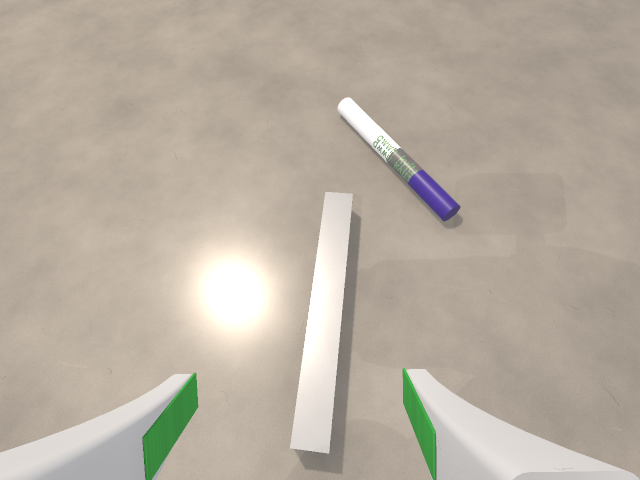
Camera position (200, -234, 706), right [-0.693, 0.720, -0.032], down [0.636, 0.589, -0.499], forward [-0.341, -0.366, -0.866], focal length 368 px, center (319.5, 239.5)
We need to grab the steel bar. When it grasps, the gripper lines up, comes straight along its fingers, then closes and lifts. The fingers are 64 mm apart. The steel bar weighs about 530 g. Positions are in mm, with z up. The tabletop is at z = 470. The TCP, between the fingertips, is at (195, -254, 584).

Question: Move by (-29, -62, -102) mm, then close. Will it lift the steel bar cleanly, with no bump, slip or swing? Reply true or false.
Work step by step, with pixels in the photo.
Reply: Open fingertips: (227, 306) and (326, 303)
Their height above the table: 11 mm
Way in: a finger hits the steel bar at (327, 319).
Answer: false

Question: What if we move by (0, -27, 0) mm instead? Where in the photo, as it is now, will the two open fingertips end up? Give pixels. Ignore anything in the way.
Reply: (149, 330) and (338, 326)

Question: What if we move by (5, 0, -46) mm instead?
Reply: (222, 416) and (377, 413)

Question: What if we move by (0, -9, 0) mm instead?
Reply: (180, 370) and (380, 366)

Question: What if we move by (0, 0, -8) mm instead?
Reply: (205, 393) and (398, 389)

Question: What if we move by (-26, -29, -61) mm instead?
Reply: (242, 325) and (367, 322)

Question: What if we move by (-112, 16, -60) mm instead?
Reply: (416, 266) and (536, 263)

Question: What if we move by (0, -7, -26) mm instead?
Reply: (207, 385) and (375, 382)
